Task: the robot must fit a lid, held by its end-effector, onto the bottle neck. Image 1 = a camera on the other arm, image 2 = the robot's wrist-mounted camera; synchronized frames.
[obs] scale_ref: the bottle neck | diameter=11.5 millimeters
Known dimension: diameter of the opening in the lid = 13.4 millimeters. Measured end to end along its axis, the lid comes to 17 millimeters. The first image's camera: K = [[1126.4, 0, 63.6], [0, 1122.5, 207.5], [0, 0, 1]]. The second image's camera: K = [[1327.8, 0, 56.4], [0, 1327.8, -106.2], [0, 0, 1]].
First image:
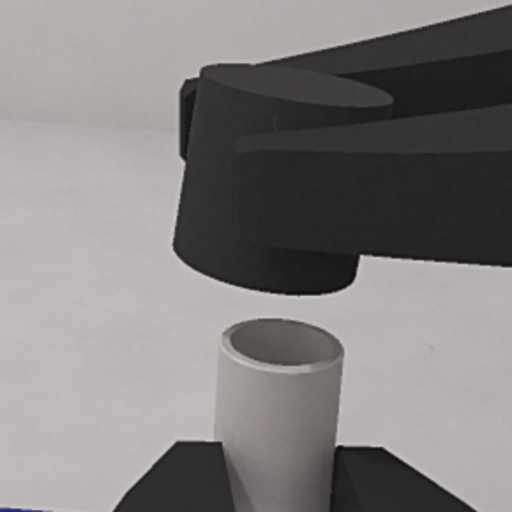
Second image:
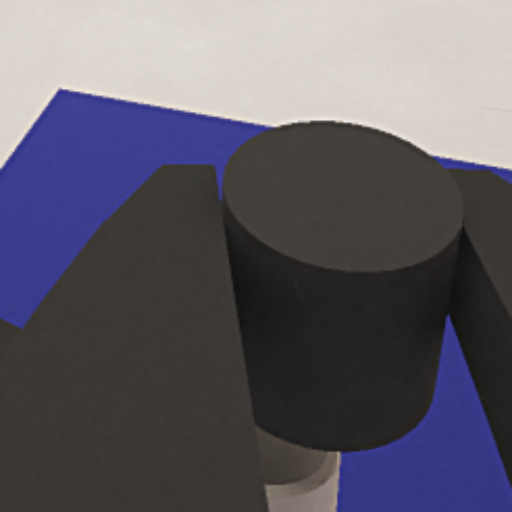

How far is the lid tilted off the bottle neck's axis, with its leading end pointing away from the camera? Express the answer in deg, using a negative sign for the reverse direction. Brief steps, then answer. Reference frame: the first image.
If it were straight, the lid would be seen about 69° from end-on
It's seen about 72° from end-on
Its back end leans 72 - 69 = 3° further from the camera, so its leading end points nearer to the camera
Final answer: -3
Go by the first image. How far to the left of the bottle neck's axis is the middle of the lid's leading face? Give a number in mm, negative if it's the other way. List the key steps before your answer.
Leading end at [262, 261], bottle neck at [280, 342]
Gap along the axis ≈ 6.6 mm
Pushed straight on, it lands at [258, 325]
Its miss has a component of 23.7 px to the left
Scale that way ≈ 10.73 px/mm
Offset = 23.7 / 10.73 = 2.2 mm
Final answer: 2.2
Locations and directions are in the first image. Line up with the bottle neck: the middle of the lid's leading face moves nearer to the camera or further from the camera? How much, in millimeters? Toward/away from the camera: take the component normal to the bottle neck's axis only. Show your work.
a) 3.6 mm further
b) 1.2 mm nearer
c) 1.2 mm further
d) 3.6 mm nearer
The first image: leading end at [262, 261], bottle neck at [280, 342]
The second image: leading end at [321, 365], bottle neck at [267, 440]
Let g be the gap along the axis, d the offset away from the first image's camera, and s the offset to the right in the first image
s ≈ -2.2 mm
In the first image it looks 7.5 mm out along the axis: 0.91 g + 0.43 d = 7.5
In the second image it looks 3.9 mm across the axis (right is positive): 0.98 d - 0.19 s = 3.9
Solving: g = 6.6 mm, d = 3.6 mm
Final answer: d
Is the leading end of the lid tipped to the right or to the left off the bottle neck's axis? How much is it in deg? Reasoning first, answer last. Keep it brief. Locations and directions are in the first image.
Leading end at [262, 261]
10 mm back along its center line: [281, 160]
If it were straight, that would be at [269, 160]
The difference has a component of 12.2 px to the right
At about 11.07 px/mm, that's 12.2 / 11.07 = 1.1 mm
Its back end leans asin(1.1 / 10) = 6° that way, so its leading end points to the left
Final answer: 6 degrees left
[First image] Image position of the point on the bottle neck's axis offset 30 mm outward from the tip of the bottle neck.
[304, 22]
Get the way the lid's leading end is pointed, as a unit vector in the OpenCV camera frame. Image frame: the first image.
[-0.12, 0.95, 0.30]
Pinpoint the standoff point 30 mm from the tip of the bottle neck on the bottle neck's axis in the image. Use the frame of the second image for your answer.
[285, 105]
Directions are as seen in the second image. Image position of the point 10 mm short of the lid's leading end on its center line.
[332, 267]
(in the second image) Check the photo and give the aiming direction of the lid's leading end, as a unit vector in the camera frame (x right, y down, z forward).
[0.00, 0.90, 0.44]
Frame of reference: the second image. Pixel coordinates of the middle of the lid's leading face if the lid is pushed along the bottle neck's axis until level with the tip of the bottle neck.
[316, 433]
